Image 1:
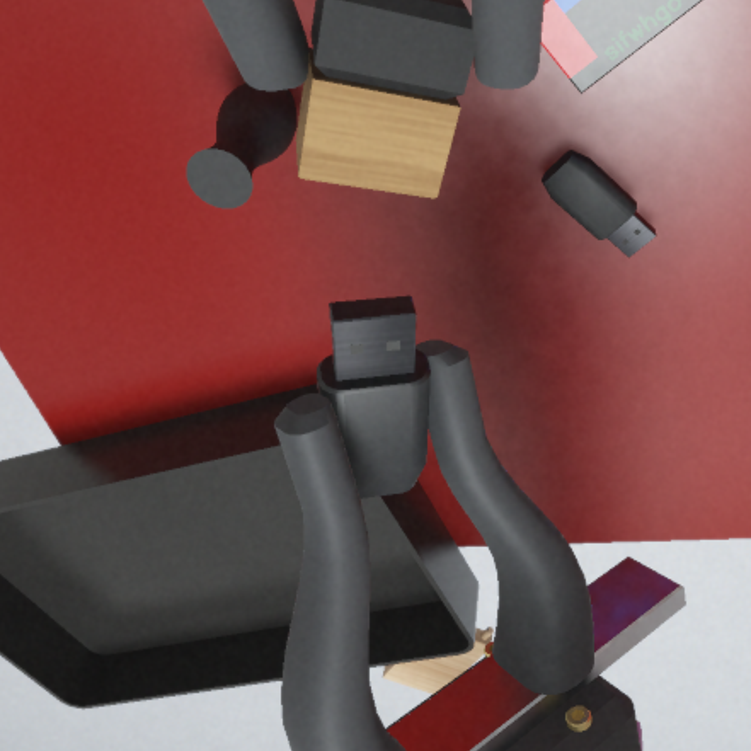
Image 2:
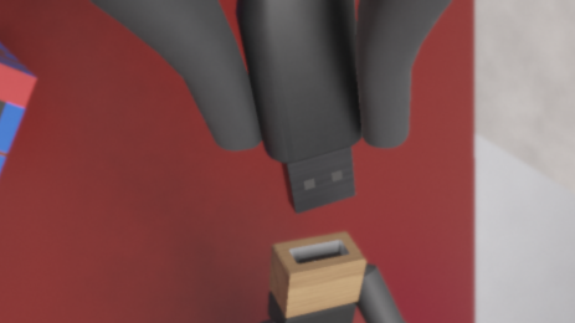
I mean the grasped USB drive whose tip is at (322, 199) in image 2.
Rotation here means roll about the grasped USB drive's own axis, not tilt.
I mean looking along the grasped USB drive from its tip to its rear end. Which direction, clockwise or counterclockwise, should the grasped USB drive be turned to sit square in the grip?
counterclockwise
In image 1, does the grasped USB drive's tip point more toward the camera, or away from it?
toward
